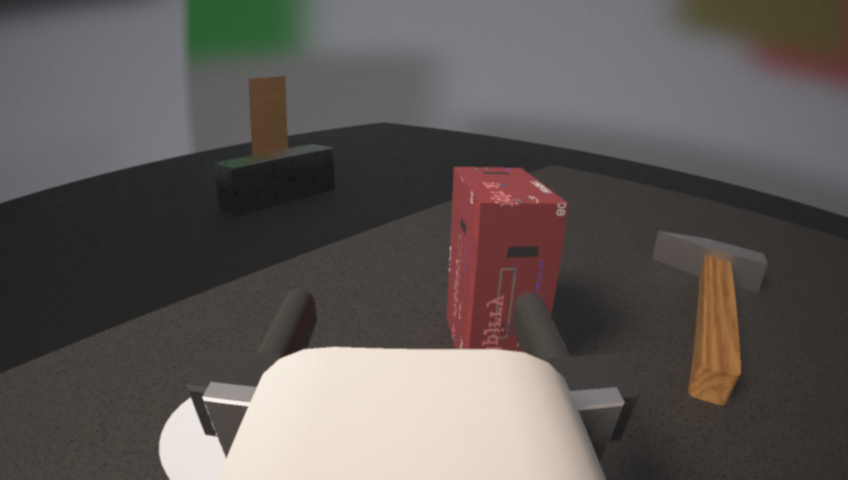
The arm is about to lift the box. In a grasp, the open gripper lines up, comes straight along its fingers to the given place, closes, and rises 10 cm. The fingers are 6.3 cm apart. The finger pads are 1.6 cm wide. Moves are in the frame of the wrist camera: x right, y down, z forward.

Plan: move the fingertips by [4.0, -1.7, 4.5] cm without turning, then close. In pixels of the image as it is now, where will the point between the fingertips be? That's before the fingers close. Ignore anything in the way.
[512, 252]

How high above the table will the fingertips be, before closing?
7.1 cm

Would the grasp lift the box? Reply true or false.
false

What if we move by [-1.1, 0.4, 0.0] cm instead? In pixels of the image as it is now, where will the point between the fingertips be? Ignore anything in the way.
[379, 321]

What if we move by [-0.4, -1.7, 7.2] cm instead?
[410, 251]
